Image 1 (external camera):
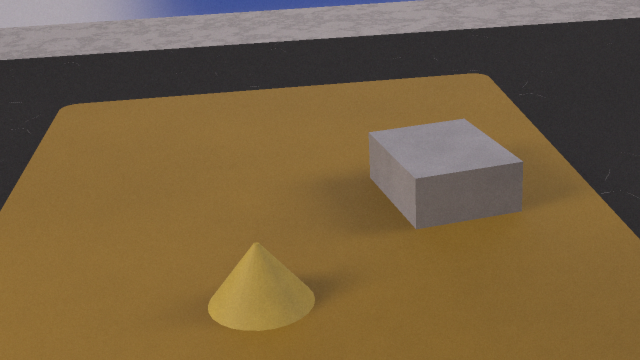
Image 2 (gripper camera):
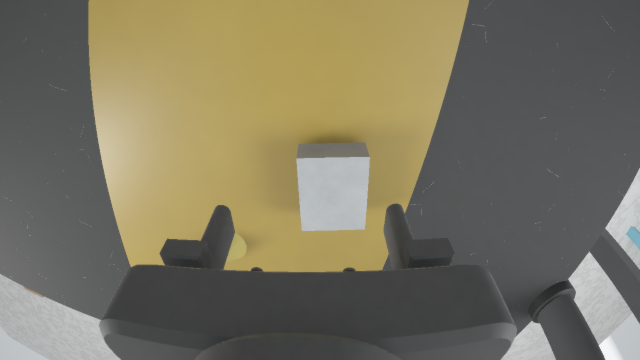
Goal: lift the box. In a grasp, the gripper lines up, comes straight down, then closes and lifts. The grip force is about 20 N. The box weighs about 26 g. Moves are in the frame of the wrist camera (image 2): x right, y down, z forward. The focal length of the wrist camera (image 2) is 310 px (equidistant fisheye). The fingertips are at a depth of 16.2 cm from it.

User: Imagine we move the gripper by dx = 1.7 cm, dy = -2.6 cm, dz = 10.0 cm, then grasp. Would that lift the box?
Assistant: Yes
